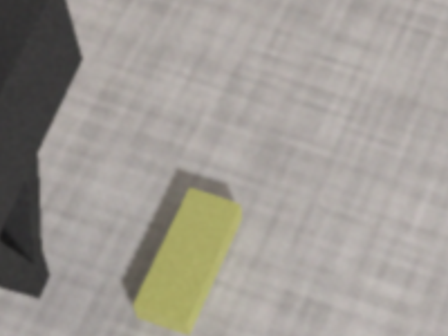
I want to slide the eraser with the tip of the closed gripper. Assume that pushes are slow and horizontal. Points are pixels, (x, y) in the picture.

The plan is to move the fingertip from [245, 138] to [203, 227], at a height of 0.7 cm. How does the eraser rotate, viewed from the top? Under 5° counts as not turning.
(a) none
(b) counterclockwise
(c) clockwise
a
